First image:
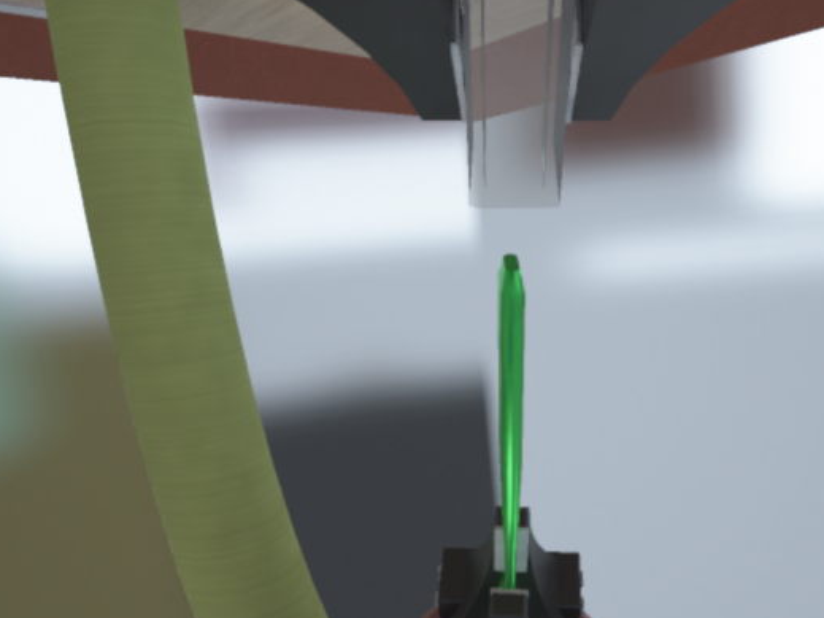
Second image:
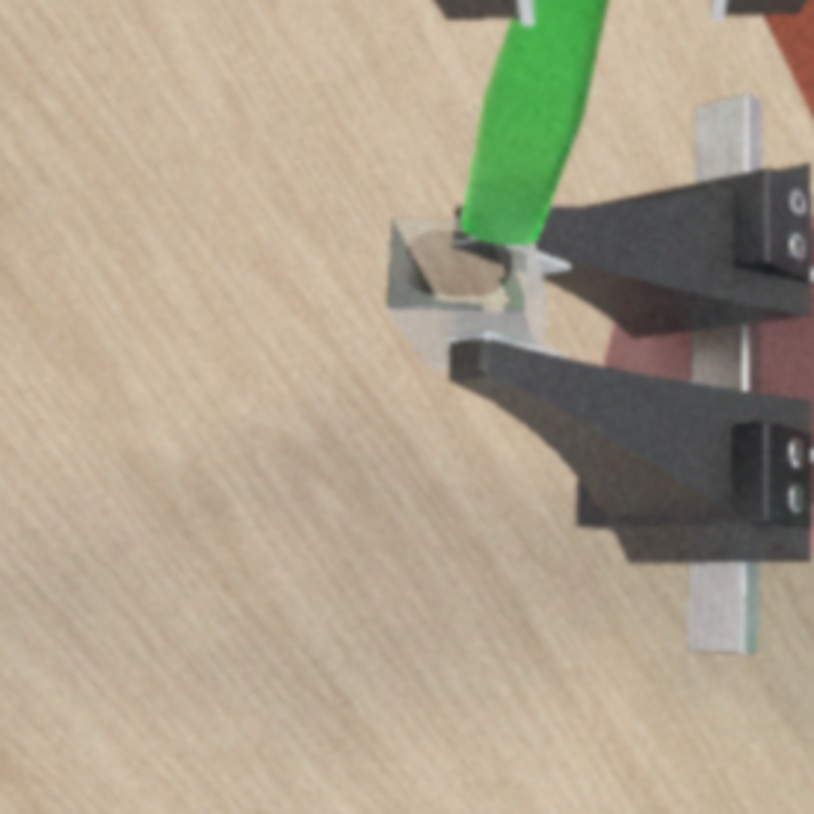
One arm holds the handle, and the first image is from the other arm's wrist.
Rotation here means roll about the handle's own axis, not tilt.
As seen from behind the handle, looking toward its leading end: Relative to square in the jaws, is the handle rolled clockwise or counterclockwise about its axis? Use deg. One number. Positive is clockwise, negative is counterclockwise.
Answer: 8
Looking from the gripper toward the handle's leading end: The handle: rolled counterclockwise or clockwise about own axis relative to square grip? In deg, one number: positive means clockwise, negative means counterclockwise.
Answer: 8
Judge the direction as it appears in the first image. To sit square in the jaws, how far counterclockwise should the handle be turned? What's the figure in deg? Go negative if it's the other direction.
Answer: -8
